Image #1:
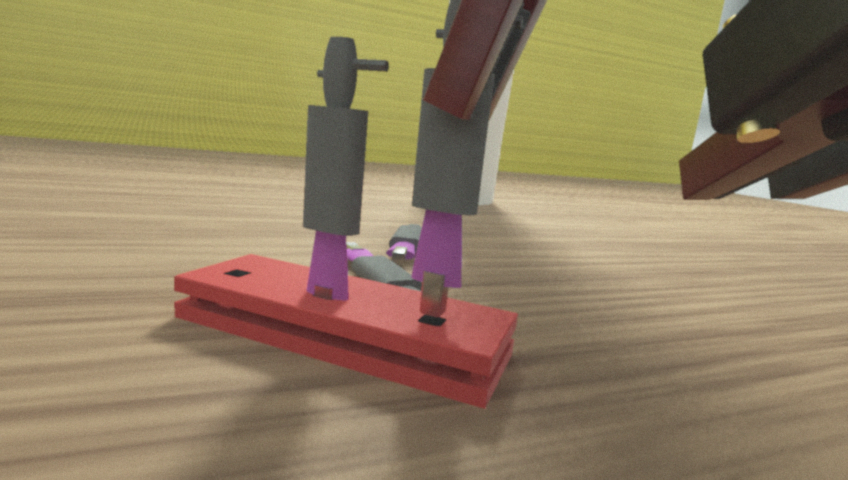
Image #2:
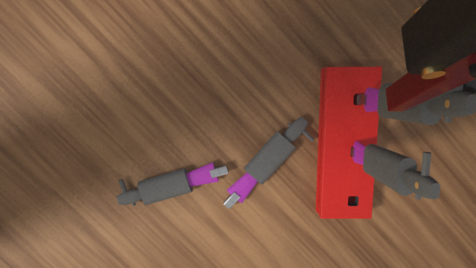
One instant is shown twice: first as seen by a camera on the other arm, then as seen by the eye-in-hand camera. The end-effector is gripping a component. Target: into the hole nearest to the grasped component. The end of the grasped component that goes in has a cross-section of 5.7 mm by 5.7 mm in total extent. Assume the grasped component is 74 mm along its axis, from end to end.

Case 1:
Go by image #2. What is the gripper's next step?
It's lined up and straight, so guide it straight in.
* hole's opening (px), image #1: [432, 320]
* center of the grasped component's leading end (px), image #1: [432, 311]
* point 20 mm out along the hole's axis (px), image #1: [440, 243]
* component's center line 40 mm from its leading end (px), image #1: [450, 151]
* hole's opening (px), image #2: [359, 99]
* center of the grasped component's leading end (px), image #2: [361, 99]
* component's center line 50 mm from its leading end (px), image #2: [418, 102]
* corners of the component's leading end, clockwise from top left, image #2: [356, 94], [366, 94], [366, 104], [356, 104]
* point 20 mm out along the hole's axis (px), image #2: [376, 100]
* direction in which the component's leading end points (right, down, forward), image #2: [0.01, -0.15, 0.99]
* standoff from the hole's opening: 2.4 mm
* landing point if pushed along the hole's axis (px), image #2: [359, 99]
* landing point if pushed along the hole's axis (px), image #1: [431, 320]
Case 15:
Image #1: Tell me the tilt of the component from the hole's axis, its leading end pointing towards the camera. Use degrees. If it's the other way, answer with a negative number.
0
